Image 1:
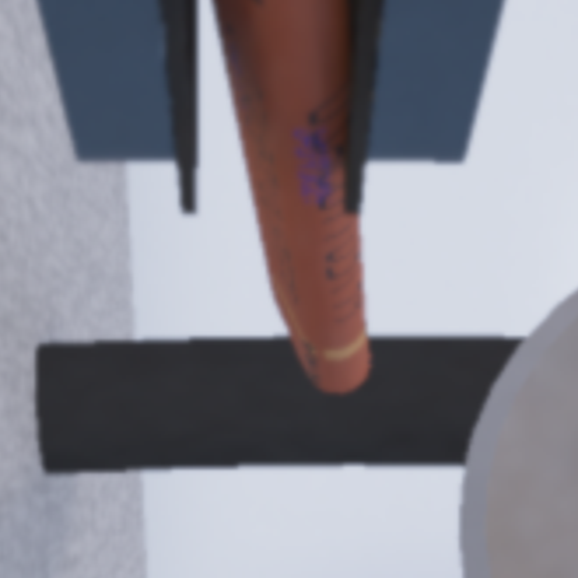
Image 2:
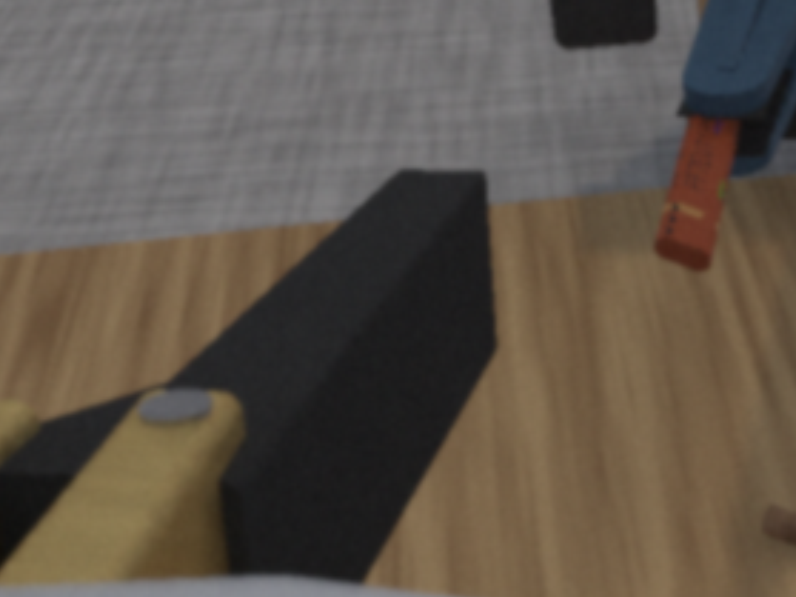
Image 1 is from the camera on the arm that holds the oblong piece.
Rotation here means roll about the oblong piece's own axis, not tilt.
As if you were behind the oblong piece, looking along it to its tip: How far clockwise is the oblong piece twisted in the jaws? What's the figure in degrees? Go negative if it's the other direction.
-25
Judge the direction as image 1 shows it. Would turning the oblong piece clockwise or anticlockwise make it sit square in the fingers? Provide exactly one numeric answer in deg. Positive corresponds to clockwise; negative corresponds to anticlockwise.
25
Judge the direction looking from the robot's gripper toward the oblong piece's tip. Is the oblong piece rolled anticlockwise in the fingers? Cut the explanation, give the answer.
yes
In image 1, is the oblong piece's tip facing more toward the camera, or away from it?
away
